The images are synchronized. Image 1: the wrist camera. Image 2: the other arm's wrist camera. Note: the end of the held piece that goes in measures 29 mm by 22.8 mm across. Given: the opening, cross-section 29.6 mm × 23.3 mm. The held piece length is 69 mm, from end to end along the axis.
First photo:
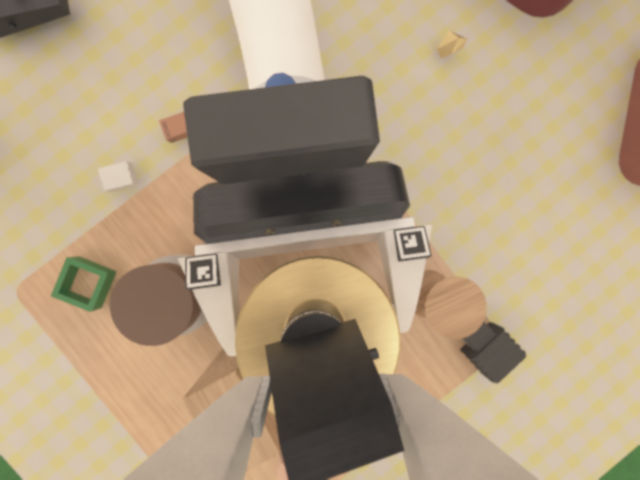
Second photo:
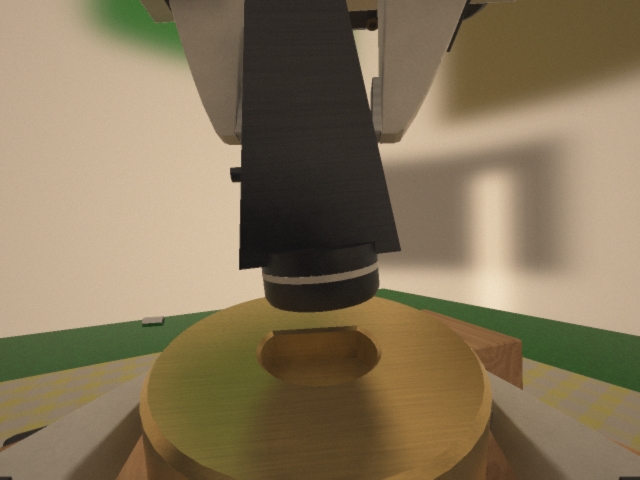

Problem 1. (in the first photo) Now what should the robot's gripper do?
Tilt the held piece's back end 5 degrees left, pivoting on its tip. Shift the held piece 1 mm right and 2 mm toward the top of the picture. Then guide it straight in.
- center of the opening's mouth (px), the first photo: (315, 332)
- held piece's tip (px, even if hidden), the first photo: (313, 343)
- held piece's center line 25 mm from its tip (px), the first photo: (319, 363)
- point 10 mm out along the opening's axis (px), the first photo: (315, 336)
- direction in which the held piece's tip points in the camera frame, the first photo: [-0.10, 0.10, 0.99]
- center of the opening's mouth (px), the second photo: (319, 345)
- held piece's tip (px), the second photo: (322, 292)
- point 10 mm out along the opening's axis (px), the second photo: (318, 307)
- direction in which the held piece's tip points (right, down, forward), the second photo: [0.10, 0.99, 0.09]
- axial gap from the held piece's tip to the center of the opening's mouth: 13 mm
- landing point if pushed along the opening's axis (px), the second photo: (323, 340)
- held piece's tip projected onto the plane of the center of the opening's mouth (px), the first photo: (314, 336)
